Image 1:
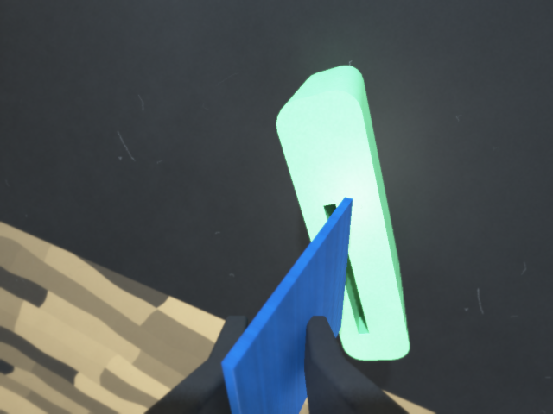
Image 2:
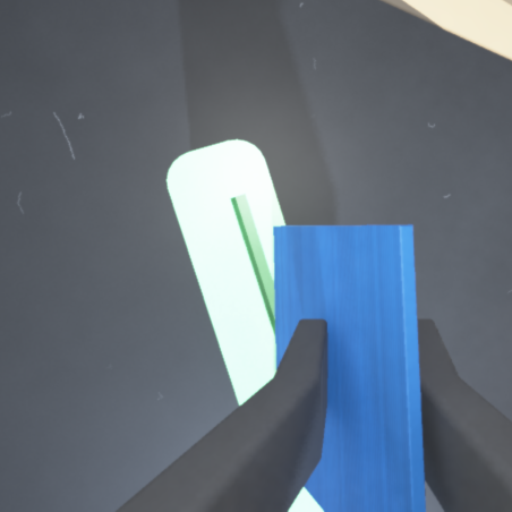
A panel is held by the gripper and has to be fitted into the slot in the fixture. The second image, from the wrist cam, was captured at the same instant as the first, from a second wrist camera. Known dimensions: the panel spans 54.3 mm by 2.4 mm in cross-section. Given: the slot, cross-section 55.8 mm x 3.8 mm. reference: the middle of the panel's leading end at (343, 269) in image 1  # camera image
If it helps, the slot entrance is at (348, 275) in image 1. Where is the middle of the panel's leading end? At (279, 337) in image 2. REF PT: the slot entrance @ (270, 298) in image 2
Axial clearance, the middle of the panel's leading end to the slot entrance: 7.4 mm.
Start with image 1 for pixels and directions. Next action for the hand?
Swing the panel's rear end 17 degrees to the right and 5 degrees nearer to the camera, pivoting on its leading end. Twist it 17 degrees anticlockwise, as seen from its rear end. Move the panel 1.8 mm to the right and 7.9 mm further from the camera. Then guide it straight in.
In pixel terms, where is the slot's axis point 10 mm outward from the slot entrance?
(346, 295)
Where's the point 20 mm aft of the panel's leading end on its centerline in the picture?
(317, 314)
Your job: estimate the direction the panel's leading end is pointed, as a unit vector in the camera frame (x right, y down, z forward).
[0.49, -0.49, 0.72]
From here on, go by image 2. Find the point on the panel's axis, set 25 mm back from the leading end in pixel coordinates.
(321, 361)
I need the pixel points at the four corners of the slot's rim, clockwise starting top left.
(230, 198), (245, 193), (309, 396), (295, 401)
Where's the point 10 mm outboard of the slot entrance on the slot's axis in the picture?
(271, 308)
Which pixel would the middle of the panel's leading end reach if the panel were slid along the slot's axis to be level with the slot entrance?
(278, 328)
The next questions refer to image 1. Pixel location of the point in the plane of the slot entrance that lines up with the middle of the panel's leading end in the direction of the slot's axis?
(344, 256)
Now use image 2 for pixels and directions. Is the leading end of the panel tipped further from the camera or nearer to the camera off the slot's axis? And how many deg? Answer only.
3 degrees further
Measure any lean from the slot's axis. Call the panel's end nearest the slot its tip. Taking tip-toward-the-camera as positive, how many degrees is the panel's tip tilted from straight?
-3 degrees
